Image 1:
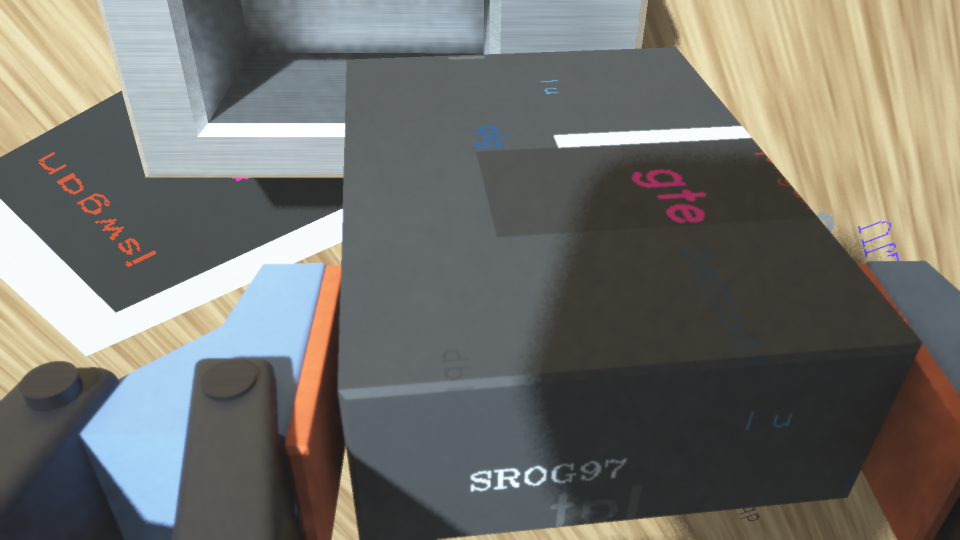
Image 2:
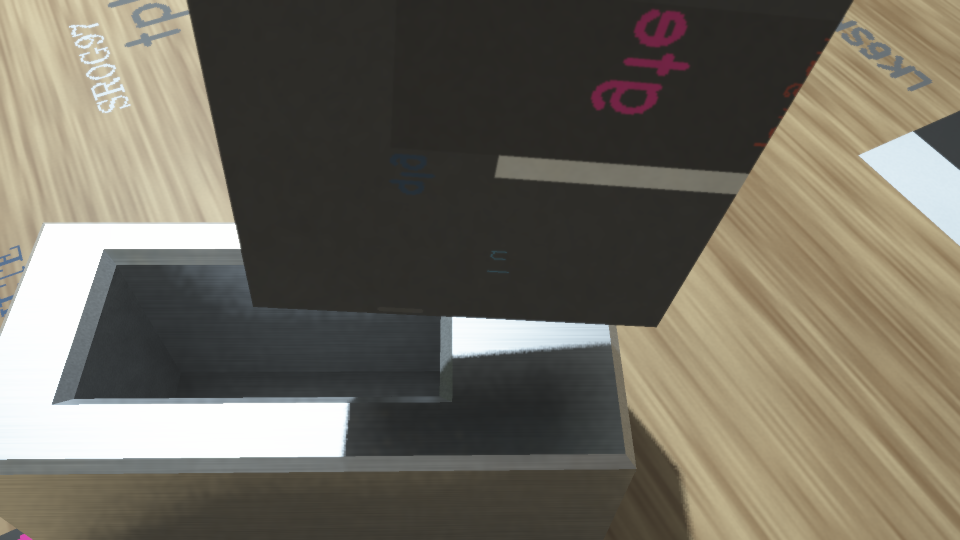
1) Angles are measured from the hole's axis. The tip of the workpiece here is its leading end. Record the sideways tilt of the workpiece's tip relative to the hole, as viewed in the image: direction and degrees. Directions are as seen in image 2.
Left, 5°
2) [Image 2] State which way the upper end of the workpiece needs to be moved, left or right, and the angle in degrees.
Left, 5 degrees
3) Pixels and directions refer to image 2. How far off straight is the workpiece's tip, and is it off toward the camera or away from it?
3°, away from the camera
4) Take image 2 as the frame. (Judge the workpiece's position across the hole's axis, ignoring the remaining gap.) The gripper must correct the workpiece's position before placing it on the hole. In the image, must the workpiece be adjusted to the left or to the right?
To the left
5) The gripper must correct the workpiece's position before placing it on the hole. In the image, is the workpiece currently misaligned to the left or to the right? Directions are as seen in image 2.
To the right
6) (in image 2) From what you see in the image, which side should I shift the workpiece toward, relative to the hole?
The left
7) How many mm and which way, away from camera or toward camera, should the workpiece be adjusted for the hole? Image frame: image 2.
8.1 mm away from the camera.
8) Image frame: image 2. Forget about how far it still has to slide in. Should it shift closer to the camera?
No
